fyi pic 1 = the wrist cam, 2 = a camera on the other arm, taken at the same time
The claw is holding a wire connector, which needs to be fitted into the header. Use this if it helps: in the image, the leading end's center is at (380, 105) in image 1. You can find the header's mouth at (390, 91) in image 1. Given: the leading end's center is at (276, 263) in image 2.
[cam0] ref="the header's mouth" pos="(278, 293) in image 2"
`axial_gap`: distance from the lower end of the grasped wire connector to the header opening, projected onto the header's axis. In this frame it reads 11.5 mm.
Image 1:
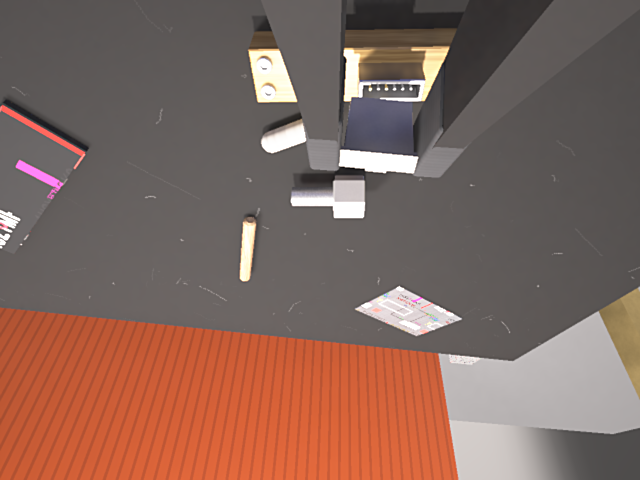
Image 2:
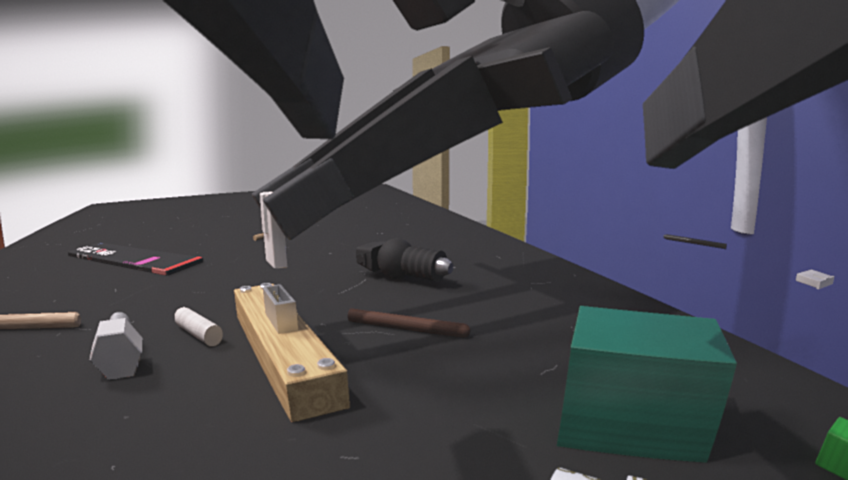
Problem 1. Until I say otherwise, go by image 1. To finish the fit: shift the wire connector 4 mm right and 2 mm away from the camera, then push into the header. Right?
Not yet. Swing the wire connector's rear end 5° right, pivoting on its leading end. Roll it 3° counterclockwise, as seen from its rear end. Then make that move, and push it straight in.
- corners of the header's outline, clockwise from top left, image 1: (362, 84), (421, 83), (418, 98), (361, 98)
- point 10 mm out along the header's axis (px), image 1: (393, 106)
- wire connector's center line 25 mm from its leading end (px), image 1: (378, 151)
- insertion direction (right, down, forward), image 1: [0.04, -0.79, 0.61]
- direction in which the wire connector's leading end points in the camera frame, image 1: [0.13, -0.78, 0.61]
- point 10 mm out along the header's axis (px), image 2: (276, 270)
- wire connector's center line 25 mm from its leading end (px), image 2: (271, 204)
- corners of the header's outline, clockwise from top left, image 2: (266, 287), (278, 285), (291, 300), (277, 302)
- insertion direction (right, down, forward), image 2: [0.00, 0.98, 0.22]
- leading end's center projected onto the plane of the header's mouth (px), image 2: (278, 289)
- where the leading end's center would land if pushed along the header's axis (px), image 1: (378, 87)

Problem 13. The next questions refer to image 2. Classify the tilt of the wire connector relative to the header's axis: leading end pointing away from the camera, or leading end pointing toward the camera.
toward
